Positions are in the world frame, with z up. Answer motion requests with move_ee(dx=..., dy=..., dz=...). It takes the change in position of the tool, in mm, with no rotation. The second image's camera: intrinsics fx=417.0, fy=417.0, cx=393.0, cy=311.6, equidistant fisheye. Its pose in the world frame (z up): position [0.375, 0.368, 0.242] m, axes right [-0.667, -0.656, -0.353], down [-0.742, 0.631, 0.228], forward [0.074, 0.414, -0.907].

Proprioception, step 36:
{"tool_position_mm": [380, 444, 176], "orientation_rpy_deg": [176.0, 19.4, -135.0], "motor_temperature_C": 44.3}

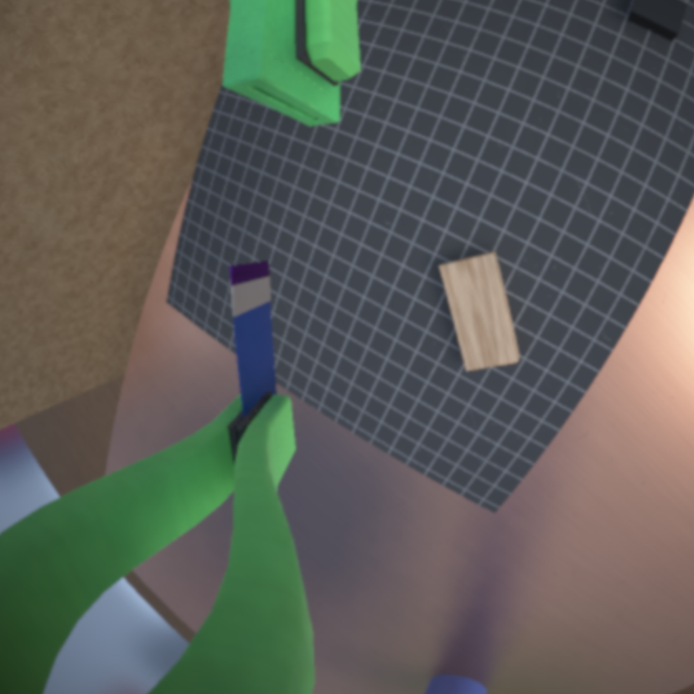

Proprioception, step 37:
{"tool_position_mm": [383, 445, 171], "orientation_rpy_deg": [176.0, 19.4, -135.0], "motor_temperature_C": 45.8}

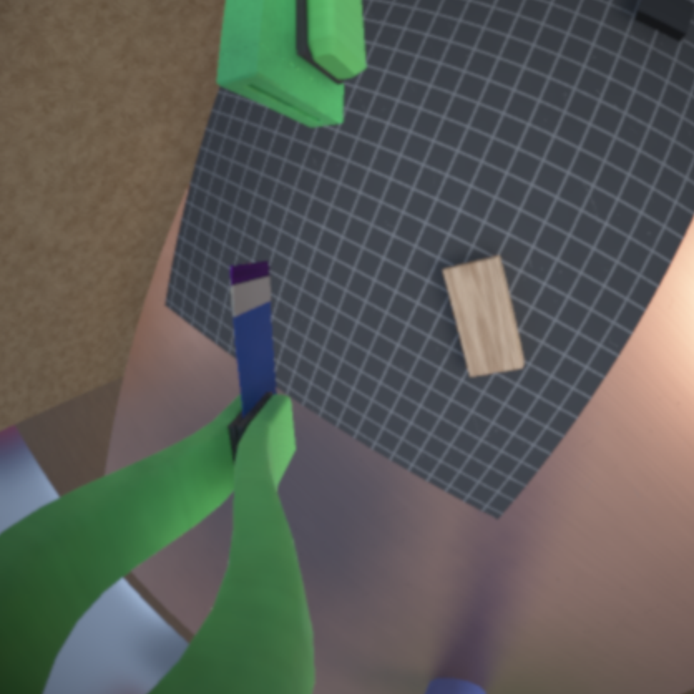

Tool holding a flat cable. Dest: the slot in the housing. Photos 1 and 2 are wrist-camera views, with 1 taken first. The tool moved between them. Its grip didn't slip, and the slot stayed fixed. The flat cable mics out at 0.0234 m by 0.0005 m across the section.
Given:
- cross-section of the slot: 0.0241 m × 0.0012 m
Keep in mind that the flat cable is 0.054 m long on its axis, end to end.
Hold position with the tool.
move_ee(dx=0, dy=0, dz=0)
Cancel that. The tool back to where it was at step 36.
move_ee(dx=-3, dy=-1, dz=5)
